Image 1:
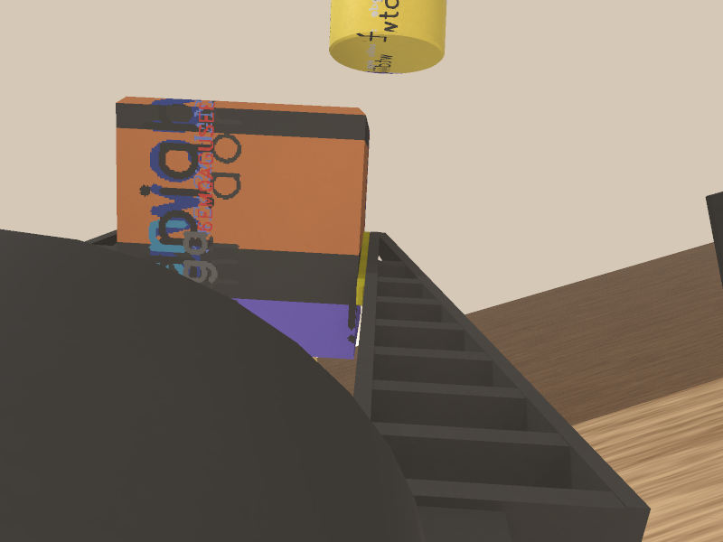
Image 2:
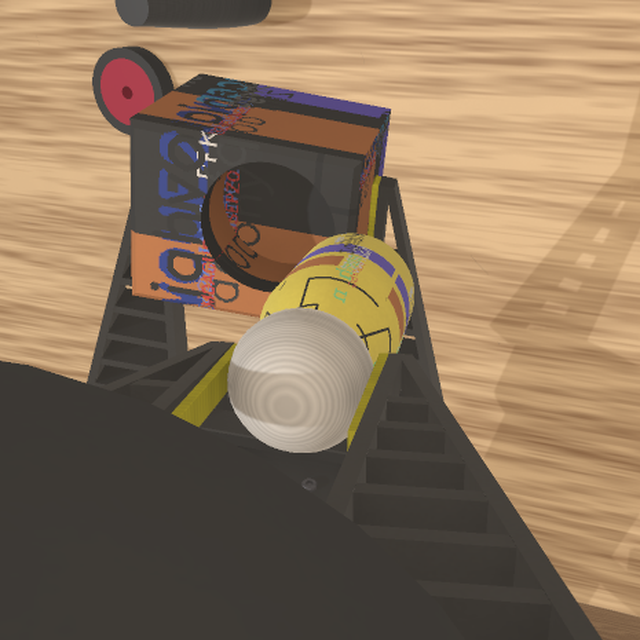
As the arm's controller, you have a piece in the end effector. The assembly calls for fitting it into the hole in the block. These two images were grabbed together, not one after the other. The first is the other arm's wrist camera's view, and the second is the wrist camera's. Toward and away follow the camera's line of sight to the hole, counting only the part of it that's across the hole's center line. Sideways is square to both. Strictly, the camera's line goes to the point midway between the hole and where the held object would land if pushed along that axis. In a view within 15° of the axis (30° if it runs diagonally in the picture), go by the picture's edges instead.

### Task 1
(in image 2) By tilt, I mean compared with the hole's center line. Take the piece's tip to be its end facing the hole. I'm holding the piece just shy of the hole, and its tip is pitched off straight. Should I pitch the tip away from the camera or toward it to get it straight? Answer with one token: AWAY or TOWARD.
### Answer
TOWARD
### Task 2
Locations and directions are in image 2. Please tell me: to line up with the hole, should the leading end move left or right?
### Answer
Left
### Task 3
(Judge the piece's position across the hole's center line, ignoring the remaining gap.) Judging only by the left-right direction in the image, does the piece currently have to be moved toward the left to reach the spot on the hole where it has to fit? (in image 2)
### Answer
Yes
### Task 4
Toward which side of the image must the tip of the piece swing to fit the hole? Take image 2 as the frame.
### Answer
Left
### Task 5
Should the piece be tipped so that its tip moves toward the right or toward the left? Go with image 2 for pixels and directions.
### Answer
Its tip should move toward the left.
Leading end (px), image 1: [386, 55]
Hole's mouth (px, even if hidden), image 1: [288, 114]
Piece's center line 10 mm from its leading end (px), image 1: [388, 13]
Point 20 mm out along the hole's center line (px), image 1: [291, 30]
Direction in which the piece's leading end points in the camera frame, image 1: [-0.04, 1.00, 0.00]
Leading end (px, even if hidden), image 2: [355, 292]
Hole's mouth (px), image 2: [268, 229]
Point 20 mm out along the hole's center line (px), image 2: [246, 260]
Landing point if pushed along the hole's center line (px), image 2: [364, 269]
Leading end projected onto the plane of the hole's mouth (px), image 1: [383, 116]
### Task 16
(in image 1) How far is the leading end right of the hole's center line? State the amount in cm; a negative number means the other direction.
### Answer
2.31
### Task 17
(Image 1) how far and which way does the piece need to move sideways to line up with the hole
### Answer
23.1 mm left
